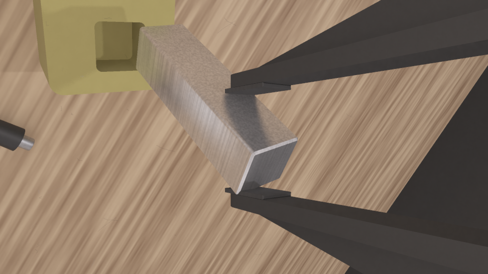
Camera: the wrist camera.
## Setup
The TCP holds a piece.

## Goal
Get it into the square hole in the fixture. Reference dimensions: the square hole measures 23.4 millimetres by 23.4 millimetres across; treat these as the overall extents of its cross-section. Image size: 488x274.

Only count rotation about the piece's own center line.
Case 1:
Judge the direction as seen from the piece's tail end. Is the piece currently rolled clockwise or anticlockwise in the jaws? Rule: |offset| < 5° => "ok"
anticlockwise
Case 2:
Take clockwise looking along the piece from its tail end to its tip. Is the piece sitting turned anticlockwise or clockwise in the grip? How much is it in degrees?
anticlockwise, 18°
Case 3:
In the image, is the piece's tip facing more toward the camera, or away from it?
away
